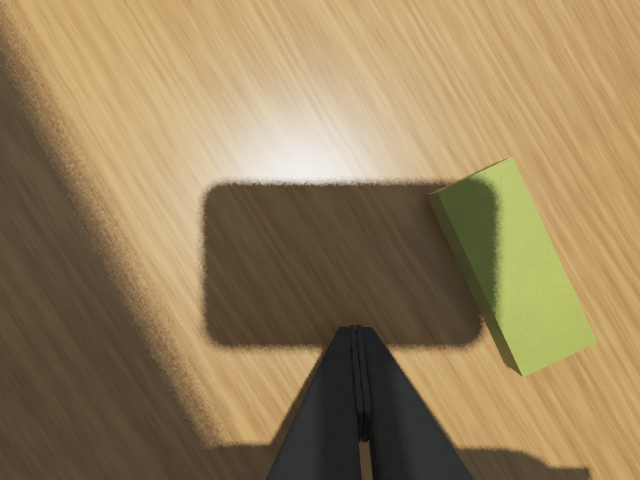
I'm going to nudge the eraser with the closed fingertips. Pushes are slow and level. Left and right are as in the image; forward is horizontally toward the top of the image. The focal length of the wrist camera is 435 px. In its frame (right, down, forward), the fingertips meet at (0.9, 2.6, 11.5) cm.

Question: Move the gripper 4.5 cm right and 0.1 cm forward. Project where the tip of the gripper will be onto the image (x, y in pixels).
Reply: (524, 335)

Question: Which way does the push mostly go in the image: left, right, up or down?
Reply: right

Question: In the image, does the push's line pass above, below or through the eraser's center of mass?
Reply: Below it

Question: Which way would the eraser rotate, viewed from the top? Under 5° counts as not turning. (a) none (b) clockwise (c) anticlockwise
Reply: c
